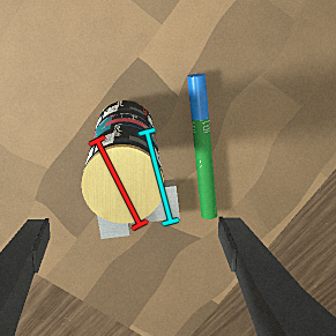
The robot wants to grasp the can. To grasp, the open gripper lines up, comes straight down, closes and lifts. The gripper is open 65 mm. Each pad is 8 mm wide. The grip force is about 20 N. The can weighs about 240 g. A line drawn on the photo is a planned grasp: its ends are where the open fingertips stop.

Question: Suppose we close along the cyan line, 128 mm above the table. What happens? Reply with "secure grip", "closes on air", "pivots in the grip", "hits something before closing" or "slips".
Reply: slips
